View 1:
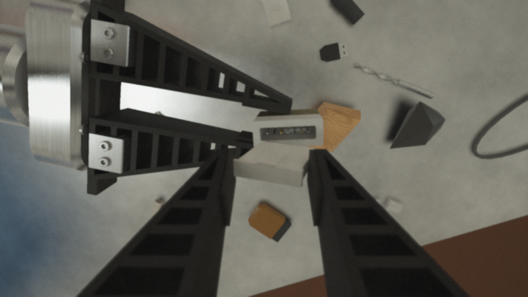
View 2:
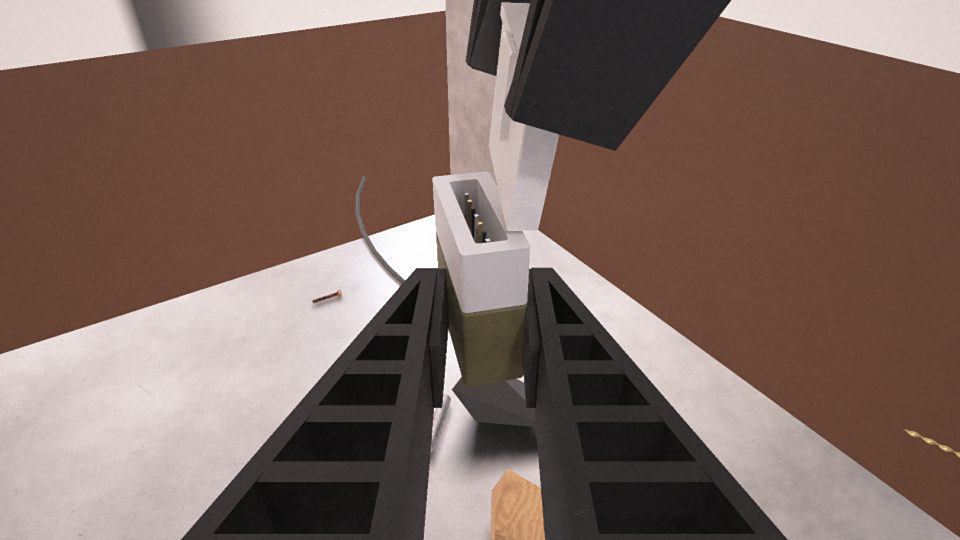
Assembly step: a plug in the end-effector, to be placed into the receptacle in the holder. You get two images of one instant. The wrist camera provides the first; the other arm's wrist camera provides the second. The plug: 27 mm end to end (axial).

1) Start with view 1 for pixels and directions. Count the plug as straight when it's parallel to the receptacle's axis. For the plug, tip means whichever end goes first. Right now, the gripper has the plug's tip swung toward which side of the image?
Right
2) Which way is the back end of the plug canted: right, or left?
It's canted left.
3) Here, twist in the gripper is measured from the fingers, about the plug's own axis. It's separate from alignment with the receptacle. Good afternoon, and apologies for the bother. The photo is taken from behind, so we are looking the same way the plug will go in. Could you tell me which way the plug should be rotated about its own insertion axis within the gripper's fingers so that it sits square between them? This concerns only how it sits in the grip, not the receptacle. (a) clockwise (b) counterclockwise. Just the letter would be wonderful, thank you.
b
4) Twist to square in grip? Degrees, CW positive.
-2°
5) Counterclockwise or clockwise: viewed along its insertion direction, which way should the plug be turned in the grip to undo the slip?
It should be turned counterclockwise in the grip.
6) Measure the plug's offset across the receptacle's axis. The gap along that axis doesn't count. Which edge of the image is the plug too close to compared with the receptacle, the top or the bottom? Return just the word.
bottom
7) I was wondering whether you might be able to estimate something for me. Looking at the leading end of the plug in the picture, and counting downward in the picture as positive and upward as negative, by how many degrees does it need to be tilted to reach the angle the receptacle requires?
+2°
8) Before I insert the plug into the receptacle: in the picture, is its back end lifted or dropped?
Dropped
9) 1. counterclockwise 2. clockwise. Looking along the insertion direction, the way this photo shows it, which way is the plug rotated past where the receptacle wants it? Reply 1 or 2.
2
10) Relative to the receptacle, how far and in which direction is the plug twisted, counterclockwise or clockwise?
It's twisted 5° clockwise.
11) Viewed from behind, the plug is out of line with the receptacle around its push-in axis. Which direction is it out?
Clockwise
